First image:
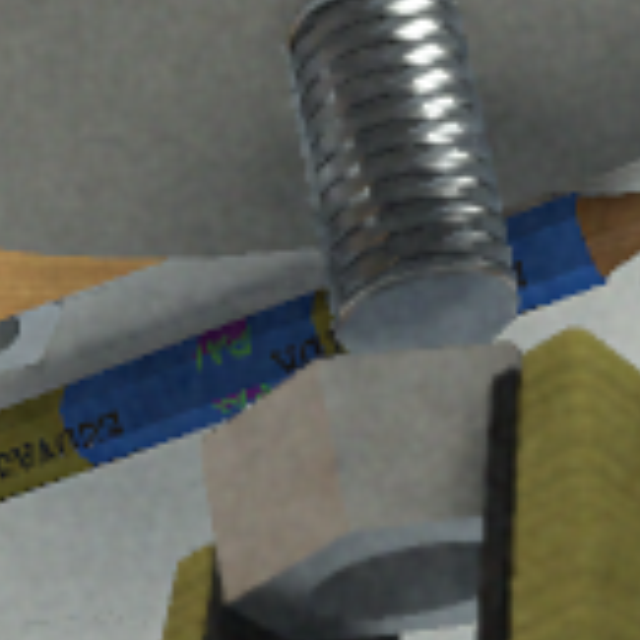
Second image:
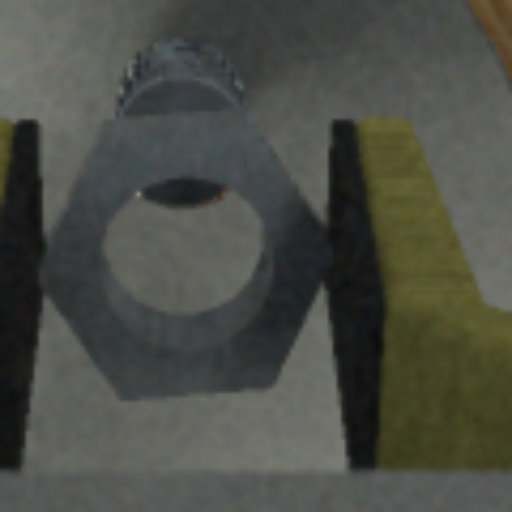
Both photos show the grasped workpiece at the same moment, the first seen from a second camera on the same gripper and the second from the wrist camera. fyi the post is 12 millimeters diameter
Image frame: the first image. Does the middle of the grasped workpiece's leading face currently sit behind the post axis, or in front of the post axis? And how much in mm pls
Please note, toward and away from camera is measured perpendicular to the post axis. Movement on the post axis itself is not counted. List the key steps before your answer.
Leading end at (383, 420), post at (428, 323)
Gap along the axis ≈ 7.9 mm
Pushed straight on, it lands at (362, 302)
Its miss has a component of 33.1 px toward the viewer
Scale that way ≈ 7.98 px/mm
Offset = 33.1 / 7.98 = 4.1 mm
Final answer: 4.1 mm in front
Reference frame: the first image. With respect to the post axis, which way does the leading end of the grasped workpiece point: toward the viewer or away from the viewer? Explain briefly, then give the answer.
If it were straight, the grasped workpiece would be seen about 64° from end-on
It's seen about 67° from end-on
Its rear end leans 67 - 64 = 3° away from the viewer, so its leading end points toward the viewer
Final answer: Toward
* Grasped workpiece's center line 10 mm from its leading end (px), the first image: (415, 578)
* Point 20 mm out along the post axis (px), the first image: (486, 622)
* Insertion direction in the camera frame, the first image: [-0.16, -0.93, 0.32]
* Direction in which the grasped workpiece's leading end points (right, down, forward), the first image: [-0.18, -0.95, 0.27]
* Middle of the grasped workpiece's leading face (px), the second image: (183, 234)
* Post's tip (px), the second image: (180, 143)
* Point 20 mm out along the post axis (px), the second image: (180, 201)
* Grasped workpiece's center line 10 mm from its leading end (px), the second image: (186, 263)
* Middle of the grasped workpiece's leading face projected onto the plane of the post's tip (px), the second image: (183, 209)
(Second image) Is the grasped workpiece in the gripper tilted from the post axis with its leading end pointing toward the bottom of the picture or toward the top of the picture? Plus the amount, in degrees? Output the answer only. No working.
3° down
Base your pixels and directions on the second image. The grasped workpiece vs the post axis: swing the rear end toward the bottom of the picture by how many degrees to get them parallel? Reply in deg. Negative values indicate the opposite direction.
3
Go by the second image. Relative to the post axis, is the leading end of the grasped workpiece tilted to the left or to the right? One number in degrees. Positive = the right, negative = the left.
-1
